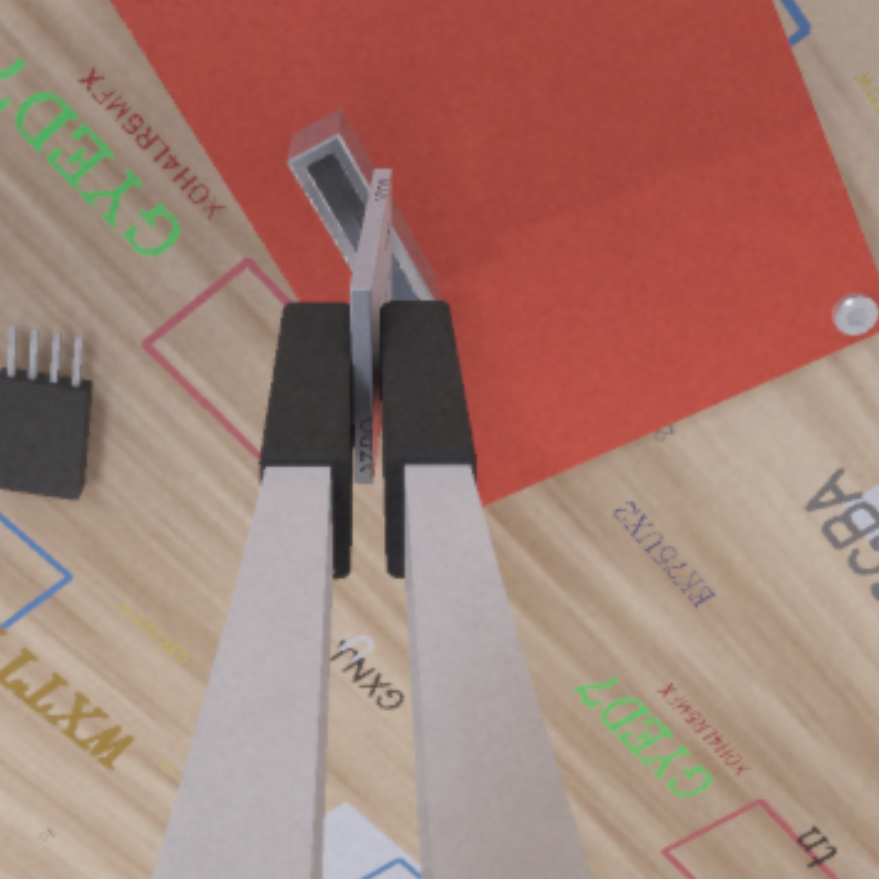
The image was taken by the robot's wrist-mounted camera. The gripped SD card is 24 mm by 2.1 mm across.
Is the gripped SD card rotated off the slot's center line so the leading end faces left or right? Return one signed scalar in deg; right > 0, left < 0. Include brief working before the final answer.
Leading end at [383, 255]
30 mm back along its center line: [363, 381]
If it were straight, that would be at [386, 363]
The difference has a component of 23.3 px left
At about 9.63 px/mm, that's 23.3 / 9.63 = 2.4 mm
Its rear end leans asin(2.4 / 30) = 5° that way, so its leading end points right
=> 5
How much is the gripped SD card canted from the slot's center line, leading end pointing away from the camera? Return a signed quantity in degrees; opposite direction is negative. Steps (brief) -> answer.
Leading end at [383, 255]
30 mm back along its center line: [363, 381]
If it were straight, that would be at [386, 363]
The difference has a component of 18.7 px farther from the camera
At about 8.51 px/mm, that's 18.7 / 8.51 = 2.2 mm
Its rear end leans asin(2.2 / 30) = 4° that way, so its leading end points closer to the camera
=> -4
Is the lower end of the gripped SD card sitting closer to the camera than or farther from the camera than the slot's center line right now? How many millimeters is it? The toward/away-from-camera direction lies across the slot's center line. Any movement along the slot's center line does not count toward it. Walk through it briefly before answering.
Leading end at [383, 255], slot at [366, 241]
Gap along the axis ≈ 8.1 mm
Pushed straight in, it lands at [382, 233]
Its miss has a component of 7.5 px closer to the camera
Scale that way ≈ 6.87 px/mm
Offset = 7.5 / 6.87 = 1.1 mm
=> closer, 1.1 mm
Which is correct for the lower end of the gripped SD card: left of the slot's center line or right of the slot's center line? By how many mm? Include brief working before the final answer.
Leading end at [383, 255], slot at [366, 241]
Gap along the axis ≈ 8.1 mm
Pushed straight in, it lands at [382, 233]
Its miss has a component of 16.0 px right
Scale that way ≈ 7.34 px/mm
Offset = 16.0 / 7.34 = 2.2 mm
=> right, 2.2 mm
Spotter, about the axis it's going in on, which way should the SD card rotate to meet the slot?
Counterclockwise
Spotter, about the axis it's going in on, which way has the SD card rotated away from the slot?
Clockwise
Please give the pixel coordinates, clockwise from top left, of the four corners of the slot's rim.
[305, 167], [333, 152], [424, 310], [398, 323]
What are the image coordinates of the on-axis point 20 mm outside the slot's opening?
[366, 301]
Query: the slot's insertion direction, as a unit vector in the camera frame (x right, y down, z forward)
[0.02, -0.41, 0.91]
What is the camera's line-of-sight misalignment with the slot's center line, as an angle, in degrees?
21 degrees
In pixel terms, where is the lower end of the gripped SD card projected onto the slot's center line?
[366, 263]
